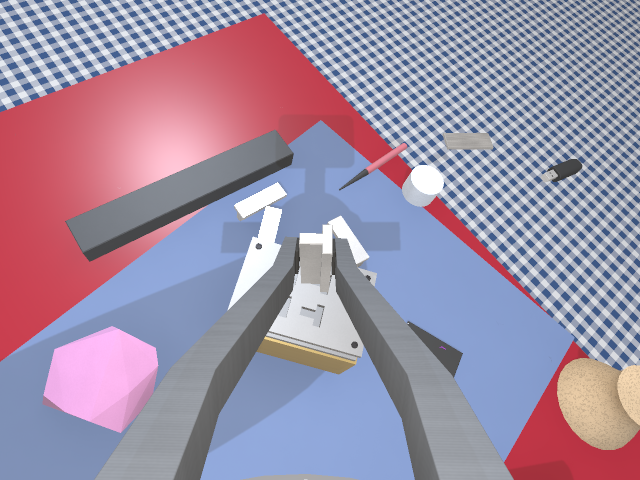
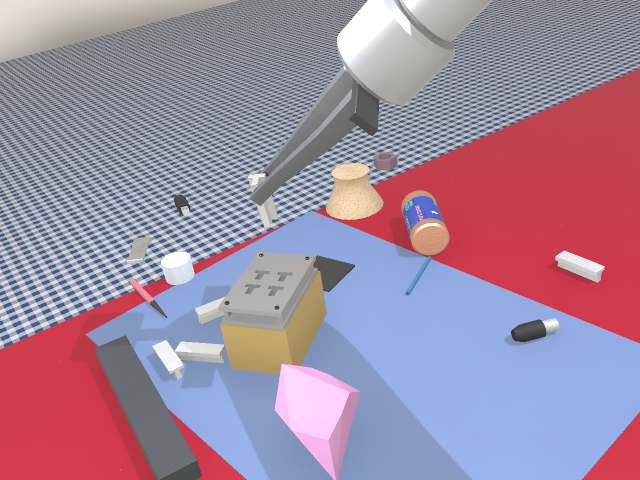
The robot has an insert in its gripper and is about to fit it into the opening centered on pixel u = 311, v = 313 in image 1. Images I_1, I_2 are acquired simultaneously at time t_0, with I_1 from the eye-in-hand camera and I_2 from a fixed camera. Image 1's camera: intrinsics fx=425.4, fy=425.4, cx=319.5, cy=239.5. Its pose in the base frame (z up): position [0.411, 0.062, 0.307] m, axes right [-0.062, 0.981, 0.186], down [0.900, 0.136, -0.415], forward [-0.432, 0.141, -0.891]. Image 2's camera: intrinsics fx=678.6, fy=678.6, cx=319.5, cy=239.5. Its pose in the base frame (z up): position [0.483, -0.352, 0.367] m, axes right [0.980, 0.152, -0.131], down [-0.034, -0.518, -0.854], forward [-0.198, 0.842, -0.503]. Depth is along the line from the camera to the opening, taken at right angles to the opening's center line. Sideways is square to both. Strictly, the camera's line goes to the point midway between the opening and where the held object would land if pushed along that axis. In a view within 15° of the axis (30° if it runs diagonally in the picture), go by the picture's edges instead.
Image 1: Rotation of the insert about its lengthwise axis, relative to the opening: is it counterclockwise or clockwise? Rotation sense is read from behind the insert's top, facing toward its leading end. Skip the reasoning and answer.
counterclockwise

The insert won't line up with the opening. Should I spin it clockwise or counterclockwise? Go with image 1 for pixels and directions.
Spin it 12° clockwise.

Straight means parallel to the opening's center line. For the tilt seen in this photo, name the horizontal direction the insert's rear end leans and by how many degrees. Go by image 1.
Left, 10°

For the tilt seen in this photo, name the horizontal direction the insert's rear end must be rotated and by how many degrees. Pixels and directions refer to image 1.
Right, 10°

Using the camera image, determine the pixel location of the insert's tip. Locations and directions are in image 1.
(315, 279)

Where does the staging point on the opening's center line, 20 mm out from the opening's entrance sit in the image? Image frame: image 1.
(317, 304)

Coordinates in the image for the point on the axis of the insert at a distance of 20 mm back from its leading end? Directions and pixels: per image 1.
(315, 261)

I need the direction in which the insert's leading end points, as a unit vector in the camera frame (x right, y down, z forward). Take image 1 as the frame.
[-0.02, 0.46, 0.89]

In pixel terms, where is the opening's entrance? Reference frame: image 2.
(283, 276)

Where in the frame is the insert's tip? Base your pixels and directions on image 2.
(268, 222)

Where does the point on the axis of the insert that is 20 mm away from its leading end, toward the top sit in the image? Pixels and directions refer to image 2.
(262, 201)

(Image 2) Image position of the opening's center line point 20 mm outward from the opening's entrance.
(279, 256)

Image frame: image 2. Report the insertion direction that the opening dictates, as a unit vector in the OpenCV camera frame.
[0.13, 0.85, 0.50]

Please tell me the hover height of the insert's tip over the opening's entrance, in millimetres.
56.4

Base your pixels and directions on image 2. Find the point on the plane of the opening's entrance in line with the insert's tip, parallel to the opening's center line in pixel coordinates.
(280, 282)

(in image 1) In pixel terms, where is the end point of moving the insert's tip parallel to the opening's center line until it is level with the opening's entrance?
(298, 311)

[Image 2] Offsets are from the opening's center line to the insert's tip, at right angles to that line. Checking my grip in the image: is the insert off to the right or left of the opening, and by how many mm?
Left, 3.0 mm

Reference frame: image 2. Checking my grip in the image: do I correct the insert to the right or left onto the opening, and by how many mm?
Right, 3.0 mm
